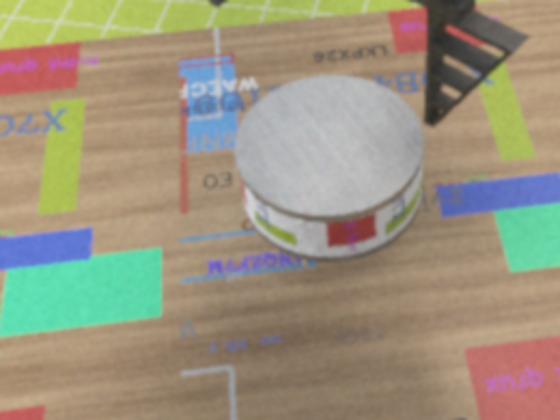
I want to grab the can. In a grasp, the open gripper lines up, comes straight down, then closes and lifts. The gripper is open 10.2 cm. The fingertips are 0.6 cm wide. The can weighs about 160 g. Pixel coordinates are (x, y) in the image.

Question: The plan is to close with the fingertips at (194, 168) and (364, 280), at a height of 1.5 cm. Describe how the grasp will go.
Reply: It slips out as the fingers close.
